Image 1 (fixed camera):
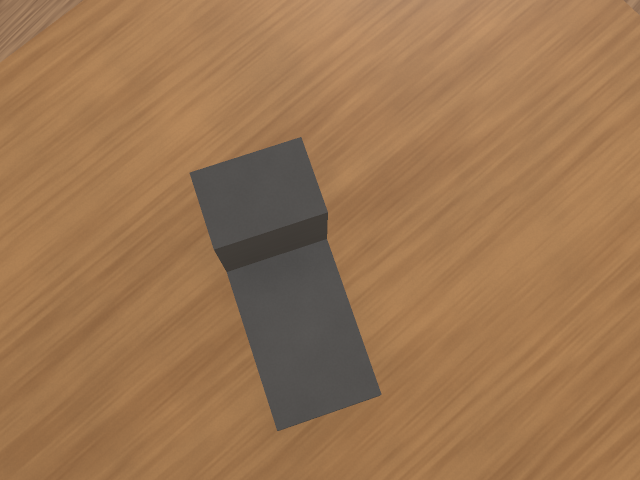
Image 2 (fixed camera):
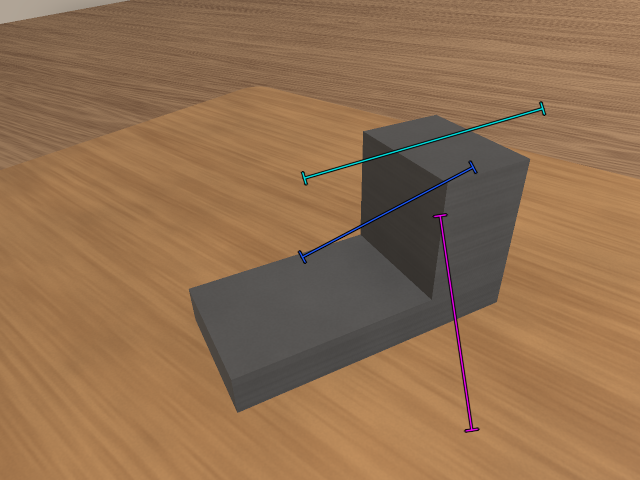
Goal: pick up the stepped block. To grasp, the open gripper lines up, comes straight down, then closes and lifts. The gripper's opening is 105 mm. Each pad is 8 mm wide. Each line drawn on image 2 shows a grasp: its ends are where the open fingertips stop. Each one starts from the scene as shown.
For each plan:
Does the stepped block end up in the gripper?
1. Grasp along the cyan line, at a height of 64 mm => No.
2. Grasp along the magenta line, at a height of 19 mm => No.
